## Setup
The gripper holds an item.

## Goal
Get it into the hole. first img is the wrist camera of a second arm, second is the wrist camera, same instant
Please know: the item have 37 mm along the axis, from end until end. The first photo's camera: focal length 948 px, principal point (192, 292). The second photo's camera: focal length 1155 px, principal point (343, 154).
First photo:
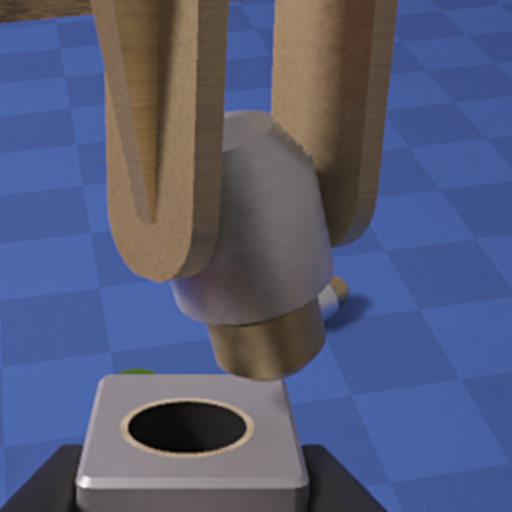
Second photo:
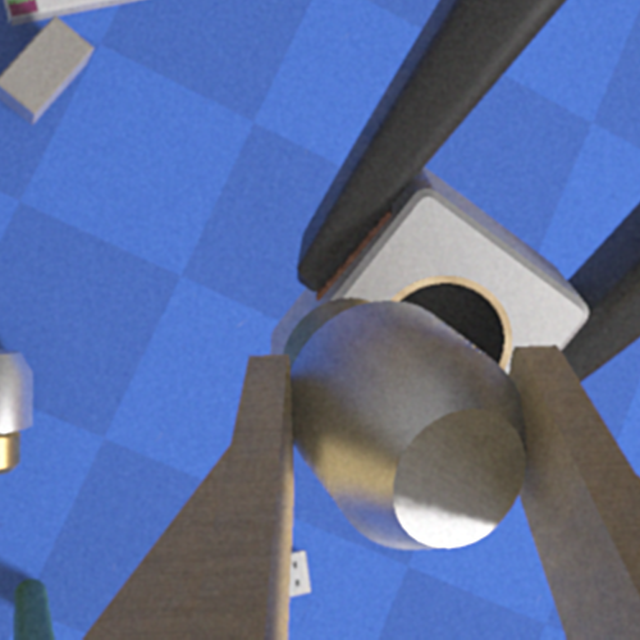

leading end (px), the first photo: (273, 358)
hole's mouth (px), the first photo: (187, 426)
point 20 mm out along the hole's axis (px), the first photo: (186, 296)
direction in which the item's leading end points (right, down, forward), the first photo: [0.24, 0.85, 0.47]
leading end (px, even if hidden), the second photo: (336, 352)
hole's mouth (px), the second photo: (443, 342)
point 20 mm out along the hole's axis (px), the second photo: (465, 400)
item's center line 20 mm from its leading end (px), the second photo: (395, 412)
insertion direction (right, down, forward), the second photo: [-0.05, -0.20, 0.98]
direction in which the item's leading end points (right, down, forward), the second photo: [-0.35, -0.19, 0.92]
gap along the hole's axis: 7.4 mm
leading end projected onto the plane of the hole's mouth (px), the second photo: (333, 333)
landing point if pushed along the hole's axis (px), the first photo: (272, 402)

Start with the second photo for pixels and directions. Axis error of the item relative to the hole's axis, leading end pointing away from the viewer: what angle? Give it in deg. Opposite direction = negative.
-5

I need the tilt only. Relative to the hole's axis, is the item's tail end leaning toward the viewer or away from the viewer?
away

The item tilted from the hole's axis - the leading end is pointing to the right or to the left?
left

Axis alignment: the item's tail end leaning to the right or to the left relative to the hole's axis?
right

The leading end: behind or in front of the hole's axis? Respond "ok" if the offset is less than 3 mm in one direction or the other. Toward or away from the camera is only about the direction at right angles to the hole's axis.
in front

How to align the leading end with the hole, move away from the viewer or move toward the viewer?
away

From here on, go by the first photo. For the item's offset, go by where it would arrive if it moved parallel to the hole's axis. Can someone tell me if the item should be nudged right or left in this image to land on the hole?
It should be nudged left.

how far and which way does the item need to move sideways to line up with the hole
12.8 mm left

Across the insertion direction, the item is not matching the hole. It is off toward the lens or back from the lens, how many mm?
Back from the lens, 8.7 mm.

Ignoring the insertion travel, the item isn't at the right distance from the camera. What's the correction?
Bring it closer to the camera.
